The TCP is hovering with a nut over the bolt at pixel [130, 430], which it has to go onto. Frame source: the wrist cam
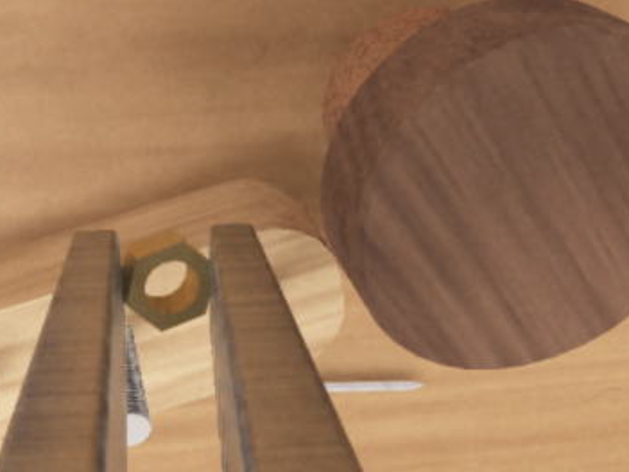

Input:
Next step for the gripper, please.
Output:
Tilt the nut's back end 8.4° left and 8.5° farther from the camera, pivoting on its leading end. Move the nut 7.7 mm left and 24.2 mm farther from the camera. Then slide it straight on.
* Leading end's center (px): (160, 271)
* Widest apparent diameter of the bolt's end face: 43 px
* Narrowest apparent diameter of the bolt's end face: 33 px
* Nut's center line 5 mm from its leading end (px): (171, 287)
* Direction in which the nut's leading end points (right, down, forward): [-0.27, -0.35, 0.90]
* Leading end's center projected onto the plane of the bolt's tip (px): (159, 266)
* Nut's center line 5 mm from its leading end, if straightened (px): (166, 294)
